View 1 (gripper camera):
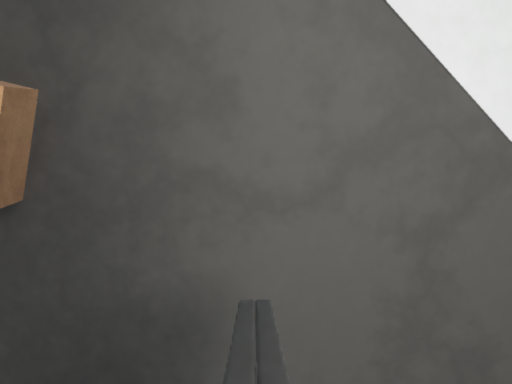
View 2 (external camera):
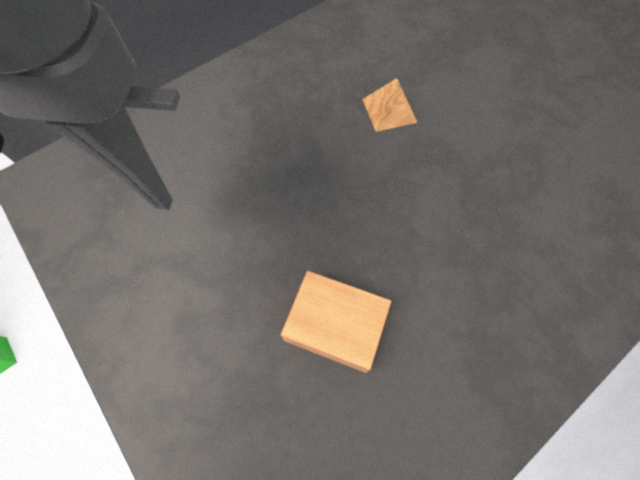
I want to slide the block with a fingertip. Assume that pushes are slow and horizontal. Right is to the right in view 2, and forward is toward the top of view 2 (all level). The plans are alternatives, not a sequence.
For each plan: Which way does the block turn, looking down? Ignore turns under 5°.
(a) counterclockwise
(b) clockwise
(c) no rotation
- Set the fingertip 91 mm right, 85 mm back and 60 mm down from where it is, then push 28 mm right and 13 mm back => a
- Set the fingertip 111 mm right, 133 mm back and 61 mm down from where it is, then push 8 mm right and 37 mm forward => b
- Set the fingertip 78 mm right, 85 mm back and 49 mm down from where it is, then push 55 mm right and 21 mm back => a
